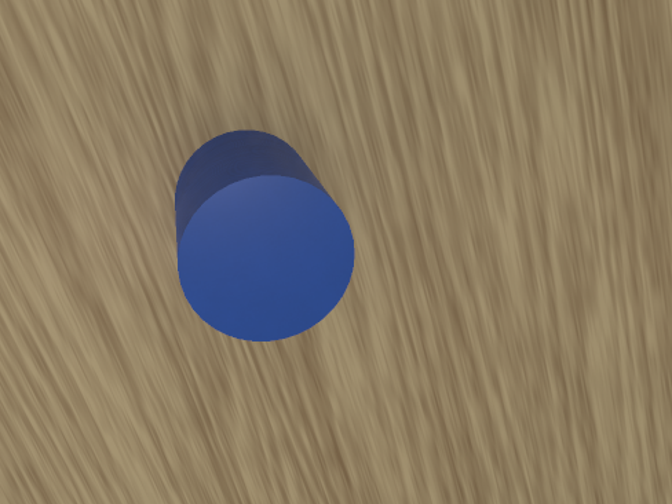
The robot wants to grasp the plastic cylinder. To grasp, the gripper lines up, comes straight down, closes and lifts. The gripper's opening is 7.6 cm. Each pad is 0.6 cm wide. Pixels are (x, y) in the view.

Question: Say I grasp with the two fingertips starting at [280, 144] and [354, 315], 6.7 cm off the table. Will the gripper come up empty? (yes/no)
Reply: yes
